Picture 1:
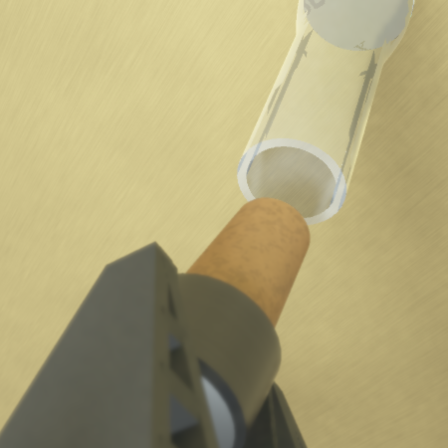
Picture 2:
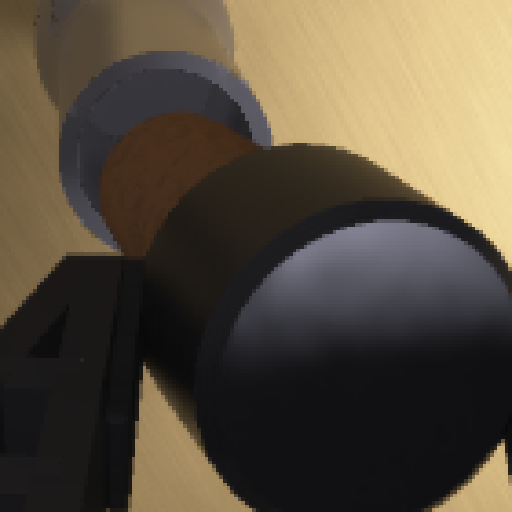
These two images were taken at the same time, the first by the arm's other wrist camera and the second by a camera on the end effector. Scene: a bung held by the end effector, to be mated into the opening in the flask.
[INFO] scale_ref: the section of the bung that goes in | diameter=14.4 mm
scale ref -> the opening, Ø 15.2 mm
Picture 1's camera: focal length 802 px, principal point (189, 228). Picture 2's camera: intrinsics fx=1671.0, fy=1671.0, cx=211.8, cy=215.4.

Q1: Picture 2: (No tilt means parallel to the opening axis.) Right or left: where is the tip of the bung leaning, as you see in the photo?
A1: left
